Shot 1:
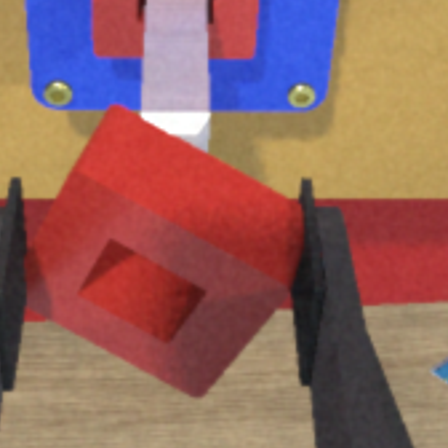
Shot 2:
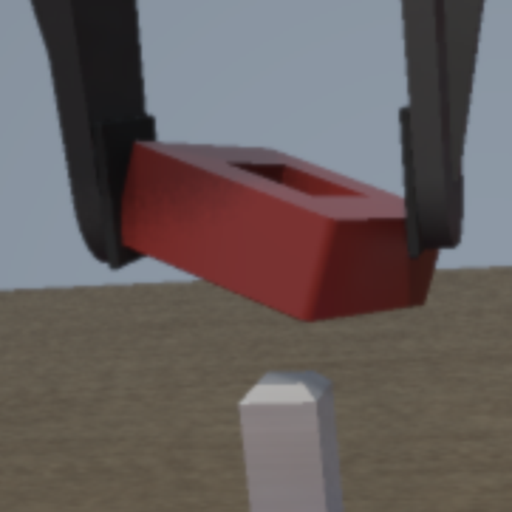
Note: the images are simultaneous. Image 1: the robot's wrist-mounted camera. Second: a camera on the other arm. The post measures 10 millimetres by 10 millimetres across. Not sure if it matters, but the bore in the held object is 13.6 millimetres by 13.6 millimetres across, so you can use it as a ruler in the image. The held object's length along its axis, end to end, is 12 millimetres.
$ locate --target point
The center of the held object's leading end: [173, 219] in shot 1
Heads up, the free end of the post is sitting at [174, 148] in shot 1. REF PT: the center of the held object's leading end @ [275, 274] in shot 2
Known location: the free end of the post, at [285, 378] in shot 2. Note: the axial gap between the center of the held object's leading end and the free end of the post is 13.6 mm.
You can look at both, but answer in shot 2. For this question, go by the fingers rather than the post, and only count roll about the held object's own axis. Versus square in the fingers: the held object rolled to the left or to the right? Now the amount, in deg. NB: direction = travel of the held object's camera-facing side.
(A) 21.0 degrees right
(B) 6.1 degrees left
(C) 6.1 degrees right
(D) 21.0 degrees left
D
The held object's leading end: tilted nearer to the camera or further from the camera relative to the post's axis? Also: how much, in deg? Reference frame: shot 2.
3.2 degrees further
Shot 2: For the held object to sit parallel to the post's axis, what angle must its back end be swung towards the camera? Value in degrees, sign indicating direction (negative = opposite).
-3.2
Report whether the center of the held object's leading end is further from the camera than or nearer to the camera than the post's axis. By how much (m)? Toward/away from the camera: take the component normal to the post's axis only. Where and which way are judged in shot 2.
0.0001 m further
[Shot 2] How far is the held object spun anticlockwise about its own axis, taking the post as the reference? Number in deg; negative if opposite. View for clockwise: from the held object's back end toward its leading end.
-21.3
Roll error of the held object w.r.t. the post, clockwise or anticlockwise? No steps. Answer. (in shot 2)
Clockwise
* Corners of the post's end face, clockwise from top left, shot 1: [153, 132], [196, 132], [195, 164], [152, 164]
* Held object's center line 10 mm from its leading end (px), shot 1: [147, 277]
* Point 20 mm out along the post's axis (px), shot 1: [173, 256]
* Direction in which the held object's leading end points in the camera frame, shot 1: [0.27, -0.54, 0.80]
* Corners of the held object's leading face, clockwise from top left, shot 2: [107, 240], [250, 234], [428, 306], [305, 324]
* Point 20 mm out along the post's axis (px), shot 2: [269, 224]
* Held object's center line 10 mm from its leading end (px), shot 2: [294, 199]
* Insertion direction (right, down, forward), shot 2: [0.06, 0.96, 0.29]
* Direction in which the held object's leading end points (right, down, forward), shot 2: [-0.28, 0.92, 0.28]
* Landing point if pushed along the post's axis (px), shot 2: [285, 377]
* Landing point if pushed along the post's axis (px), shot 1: [174, 149]
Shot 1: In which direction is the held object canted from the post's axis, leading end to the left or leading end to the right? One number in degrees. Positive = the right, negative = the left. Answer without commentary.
19.2
